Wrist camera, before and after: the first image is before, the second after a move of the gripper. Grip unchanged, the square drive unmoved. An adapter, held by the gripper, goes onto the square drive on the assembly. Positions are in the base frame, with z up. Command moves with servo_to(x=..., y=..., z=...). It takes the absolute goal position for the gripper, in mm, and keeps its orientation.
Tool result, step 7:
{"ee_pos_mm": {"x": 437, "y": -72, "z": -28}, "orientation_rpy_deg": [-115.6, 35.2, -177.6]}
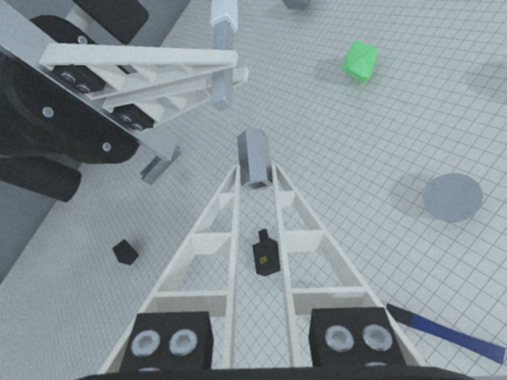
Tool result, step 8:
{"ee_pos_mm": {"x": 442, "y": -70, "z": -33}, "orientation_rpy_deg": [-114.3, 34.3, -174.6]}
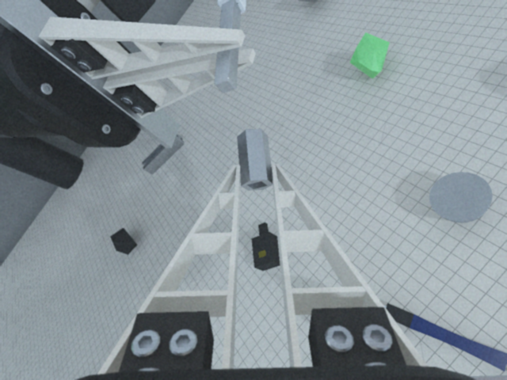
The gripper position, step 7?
{"x": 437, "y": -72, "z": -28}

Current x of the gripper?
442

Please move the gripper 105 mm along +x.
servo_to(x=547, y=-70, z=-33)
